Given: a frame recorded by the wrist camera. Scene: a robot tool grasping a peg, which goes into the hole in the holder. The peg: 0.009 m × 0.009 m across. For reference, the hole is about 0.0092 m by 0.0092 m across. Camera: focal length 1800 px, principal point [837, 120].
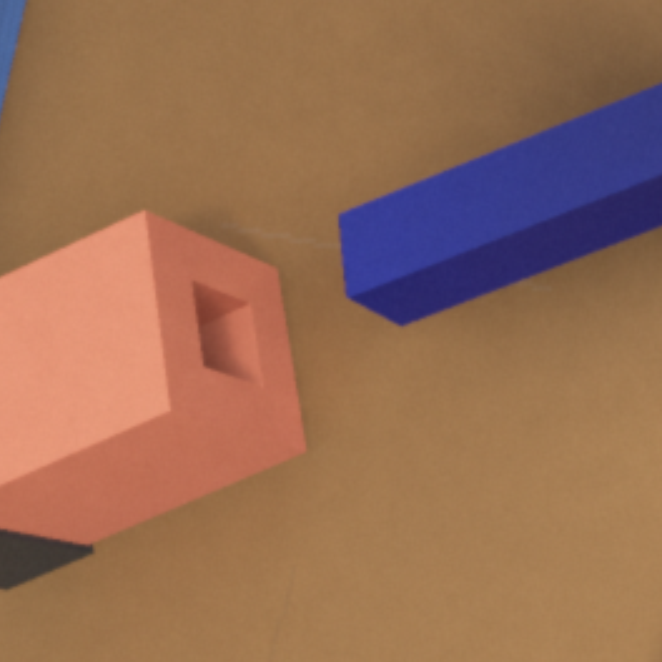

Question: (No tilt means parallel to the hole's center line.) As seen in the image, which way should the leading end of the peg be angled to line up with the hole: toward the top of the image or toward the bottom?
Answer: bottom
